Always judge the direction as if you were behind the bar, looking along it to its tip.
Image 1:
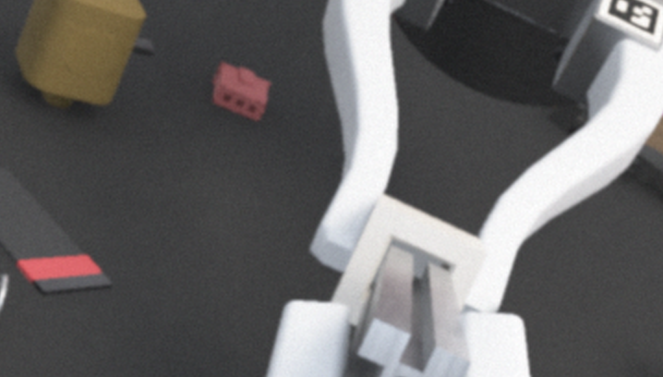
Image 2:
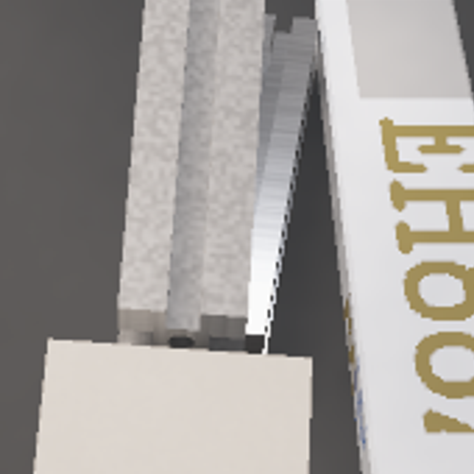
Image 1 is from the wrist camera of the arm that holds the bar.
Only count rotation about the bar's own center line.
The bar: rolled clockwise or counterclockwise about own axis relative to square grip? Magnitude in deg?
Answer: 21.1° clockwise

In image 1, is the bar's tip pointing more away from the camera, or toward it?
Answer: away

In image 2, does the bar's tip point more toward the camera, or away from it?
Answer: toward
